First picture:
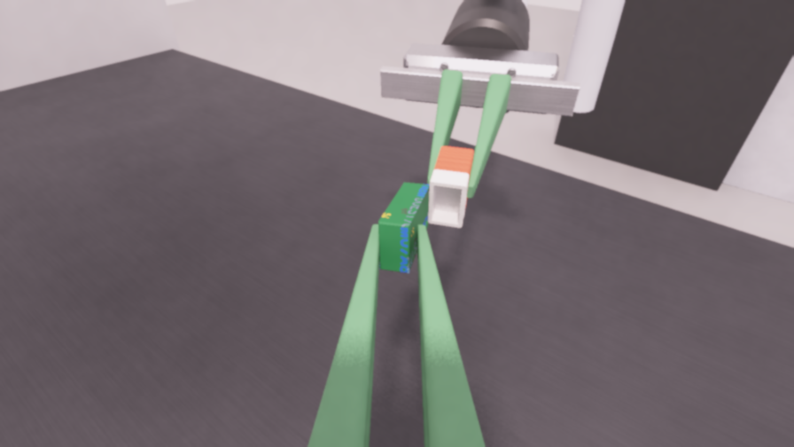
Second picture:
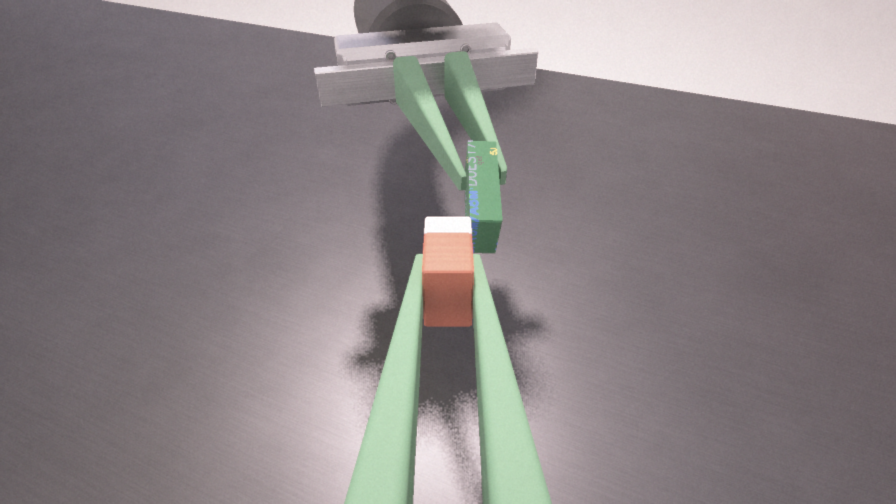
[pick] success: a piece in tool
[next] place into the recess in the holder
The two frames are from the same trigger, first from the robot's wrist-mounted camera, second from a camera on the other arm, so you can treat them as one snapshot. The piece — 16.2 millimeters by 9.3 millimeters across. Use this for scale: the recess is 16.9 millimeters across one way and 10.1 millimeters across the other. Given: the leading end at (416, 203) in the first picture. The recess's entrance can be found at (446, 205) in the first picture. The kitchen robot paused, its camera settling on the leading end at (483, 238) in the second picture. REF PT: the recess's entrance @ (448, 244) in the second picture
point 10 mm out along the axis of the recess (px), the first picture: (441, 223)
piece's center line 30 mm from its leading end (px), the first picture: (396, 242)
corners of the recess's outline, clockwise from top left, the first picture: (433, 185), (462, 189), (458, 224), (431, 220)
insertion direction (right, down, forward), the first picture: [0.24, -0.66, 0.71]
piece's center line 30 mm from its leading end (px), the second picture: (479, 167)
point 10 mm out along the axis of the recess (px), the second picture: (448, 225)
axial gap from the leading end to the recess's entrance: 2.3 mm
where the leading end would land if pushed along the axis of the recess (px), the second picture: (483, 243)
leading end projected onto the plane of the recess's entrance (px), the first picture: (417, 200)
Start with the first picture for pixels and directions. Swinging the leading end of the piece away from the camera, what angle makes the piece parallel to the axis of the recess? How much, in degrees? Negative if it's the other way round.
-16.3
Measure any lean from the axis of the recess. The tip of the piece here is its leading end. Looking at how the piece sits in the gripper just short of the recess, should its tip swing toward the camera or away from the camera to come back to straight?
Its tip should swing 16.3° toward the camera.
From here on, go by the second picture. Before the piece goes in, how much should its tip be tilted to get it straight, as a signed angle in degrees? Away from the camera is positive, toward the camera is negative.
-16.5°
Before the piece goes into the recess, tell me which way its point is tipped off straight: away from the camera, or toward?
Away
